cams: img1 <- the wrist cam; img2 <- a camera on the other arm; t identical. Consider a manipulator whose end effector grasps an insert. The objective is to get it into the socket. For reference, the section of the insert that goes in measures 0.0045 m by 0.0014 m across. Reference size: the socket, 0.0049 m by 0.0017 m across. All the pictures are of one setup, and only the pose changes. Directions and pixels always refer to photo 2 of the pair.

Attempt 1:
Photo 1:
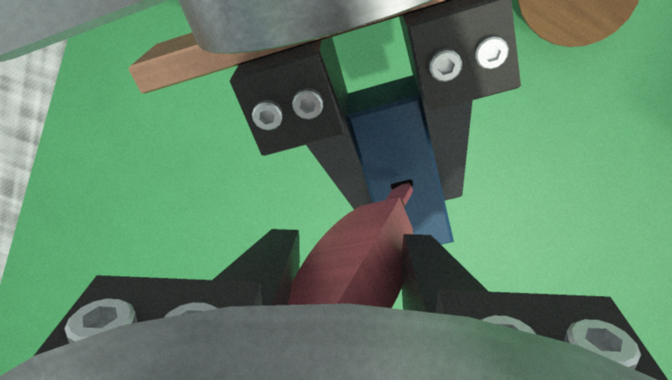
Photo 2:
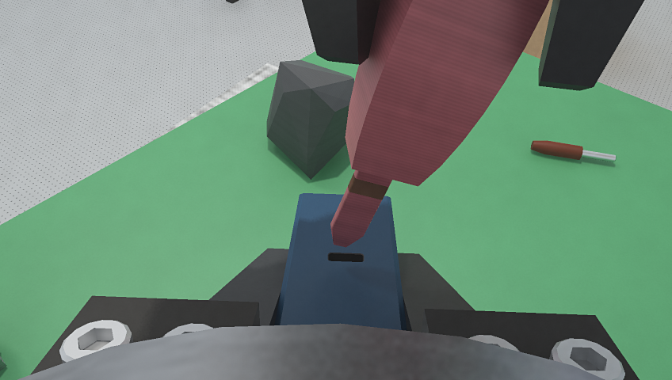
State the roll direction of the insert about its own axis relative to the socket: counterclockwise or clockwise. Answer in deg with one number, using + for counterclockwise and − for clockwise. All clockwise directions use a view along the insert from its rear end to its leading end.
8

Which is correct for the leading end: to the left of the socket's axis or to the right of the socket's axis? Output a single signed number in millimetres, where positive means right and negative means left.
-0.9
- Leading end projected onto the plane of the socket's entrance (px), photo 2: (339, 263)
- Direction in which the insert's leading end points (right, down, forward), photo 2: [-0.35, 0.77, 0.53]

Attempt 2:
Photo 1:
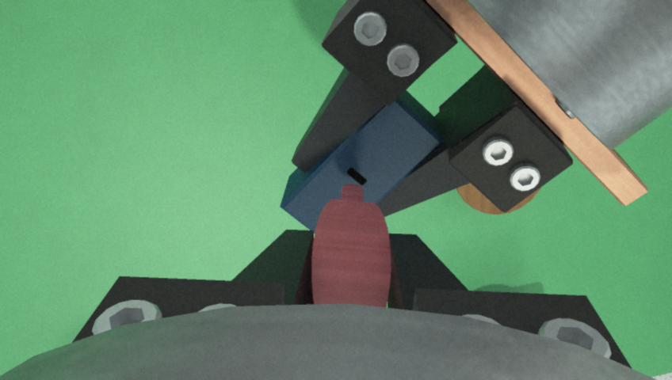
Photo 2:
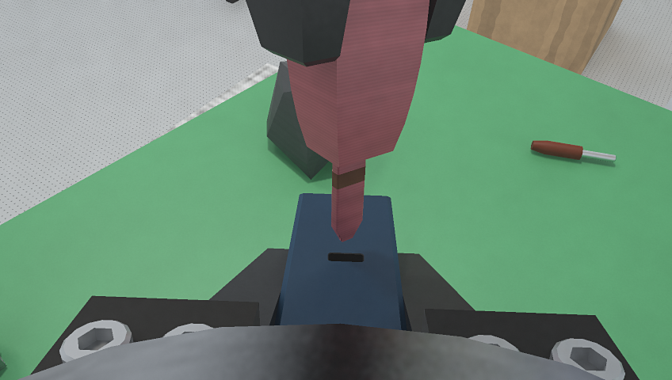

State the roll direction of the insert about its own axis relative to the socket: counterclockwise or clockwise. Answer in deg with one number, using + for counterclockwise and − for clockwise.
38

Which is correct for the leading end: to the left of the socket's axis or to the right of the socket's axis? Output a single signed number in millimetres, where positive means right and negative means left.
0.0
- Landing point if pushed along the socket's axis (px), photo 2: (345, 251)
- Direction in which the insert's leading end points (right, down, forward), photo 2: [-0.02, 0.87, 0.50]
